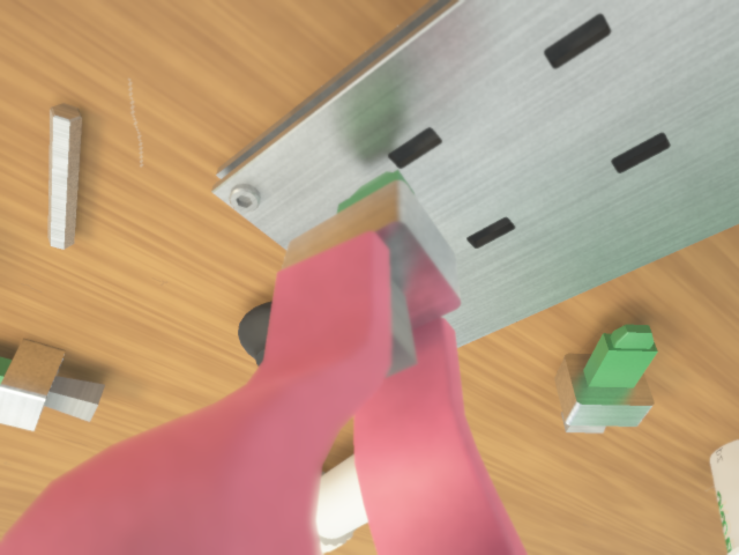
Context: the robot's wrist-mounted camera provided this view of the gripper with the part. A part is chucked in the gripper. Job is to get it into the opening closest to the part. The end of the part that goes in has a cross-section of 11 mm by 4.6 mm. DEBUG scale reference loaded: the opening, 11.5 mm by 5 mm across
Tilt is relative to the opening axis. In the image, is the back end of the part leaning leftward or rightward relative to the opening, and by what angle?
Leftward, 2°

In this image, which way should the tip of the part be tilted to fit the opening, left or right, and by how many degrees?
Left, 2 degrees

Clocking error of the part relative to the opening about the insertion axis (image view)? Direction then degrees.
CW 5 deg

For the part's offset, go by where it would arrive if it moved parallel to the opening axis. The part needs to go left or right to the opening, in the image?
Right

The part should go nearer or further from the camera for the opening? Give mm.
Nearer, 5 mm.

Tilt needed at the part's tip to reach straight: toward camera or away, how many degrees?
Toward, 11°

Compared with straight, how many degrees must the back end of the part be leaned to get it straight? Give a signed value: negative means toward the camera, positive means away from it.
+11°

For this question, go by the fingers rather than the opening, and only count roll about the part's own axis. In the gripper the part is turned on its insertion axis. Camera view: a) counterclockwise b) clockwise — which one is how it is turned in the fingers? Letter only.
a

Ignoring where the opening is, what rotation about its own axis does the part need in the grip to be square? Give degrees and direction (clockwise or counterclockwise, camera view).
3° clockwise
